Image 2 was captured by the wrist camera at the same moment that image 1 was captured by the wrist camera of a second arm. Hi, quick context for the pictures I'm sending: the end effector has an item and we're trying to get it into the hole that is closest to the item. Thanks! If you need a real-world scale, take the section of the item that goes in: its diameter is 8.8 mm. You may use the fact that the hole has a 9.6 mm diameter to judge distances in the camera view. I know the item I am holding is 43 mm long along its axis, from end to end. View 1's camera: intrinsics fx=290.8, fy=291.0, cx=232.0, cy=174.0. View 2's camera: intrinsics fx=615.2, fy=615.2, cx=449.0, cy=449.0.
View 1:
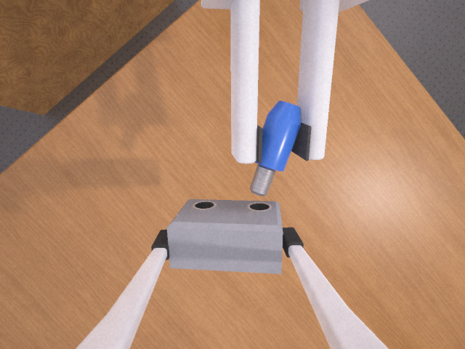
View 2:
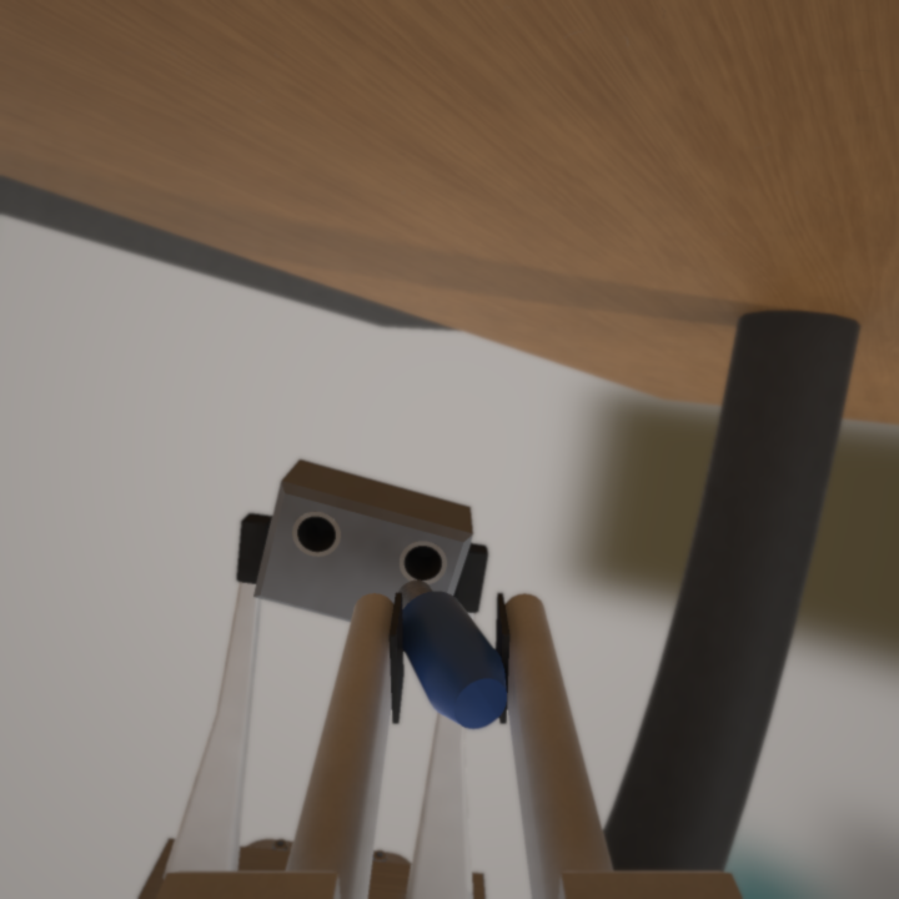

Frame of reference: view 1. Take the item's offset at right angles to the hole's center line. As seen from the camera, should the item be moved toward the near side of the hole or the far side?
far
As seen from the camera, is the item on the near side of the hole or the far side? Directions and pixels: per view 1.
near
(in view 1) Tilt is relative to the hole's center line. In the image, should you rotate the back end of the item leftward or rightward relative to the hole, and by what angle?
Leftward, 18.8°
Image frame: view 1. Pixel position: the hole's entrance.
(259, 206)
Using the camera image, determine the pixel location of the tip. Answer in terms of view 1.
(257, 193)
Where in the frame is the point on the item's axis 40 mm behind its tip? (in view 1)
(287, 110)
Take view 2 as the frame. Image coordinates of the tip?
(412, 594)
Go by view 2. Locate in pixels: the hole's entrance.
(423, 563)
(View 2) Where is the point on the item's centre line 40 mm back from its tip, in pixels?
(475, 695)
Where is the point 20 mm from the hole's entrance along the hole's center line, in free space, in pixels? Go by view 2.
(419, 603)
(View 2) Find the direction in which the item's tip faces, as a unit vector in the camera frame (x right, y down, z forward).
[-0.34, -0.24, 0.91]
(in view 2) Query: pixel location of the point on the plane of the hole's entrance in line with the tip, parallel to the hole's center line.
(414, 578)
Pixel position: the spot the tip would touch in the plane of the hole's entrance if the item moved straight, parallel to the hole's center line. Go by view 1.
(257, 210)
